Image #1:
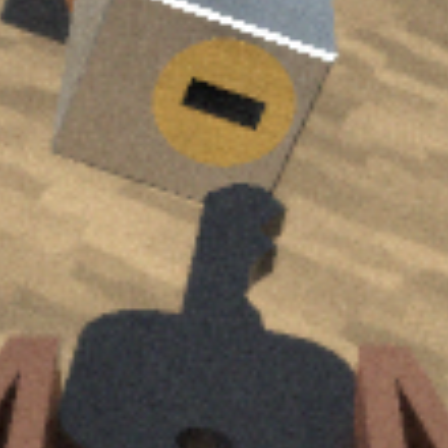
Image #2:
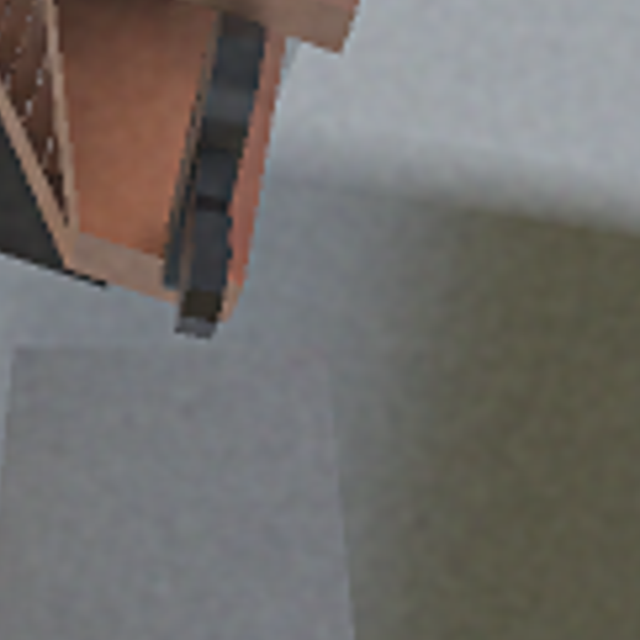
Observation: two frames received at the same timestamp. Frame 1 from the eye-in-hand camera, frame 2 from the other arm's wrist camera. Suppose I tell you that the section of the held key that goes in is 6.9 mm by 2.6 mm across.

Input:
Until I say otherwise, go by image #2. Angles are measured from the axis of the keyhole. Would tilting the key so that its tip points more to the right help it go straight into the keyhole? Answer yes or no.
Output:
yes
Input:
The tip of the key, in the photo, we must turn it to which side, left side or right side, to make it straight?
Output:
right
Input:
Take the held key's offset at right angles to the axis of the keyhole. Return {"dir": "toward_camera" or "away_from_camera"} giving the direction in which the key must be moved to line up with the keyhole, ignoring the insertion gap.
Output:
{"dir": "away_from_camera"}
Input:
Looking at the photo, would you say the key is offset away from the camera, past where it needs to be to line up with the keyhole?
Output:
No
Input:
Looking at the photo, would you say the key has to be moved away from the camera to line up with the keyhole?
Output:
Yes
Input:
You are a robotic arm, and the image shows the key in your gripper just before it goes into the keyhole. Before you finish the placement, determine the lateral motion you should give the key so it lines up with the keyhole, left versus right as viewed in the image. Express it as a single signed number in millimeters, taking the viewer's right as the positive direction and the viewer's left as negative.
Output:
-0.8 mm
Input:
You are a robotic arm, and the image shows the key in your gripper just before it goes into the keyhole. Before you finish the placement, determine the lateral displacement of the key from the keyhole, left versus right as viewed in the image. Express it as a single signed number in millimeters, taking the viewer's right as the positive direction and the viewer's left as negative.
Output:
+0.8 mm
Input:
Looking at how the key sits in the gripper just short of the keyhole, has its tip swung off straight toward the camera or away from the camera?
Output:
Its tip has swung 6° toward the camera.
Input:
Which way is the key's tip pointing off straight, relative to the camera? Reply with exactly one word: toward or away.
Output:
toward
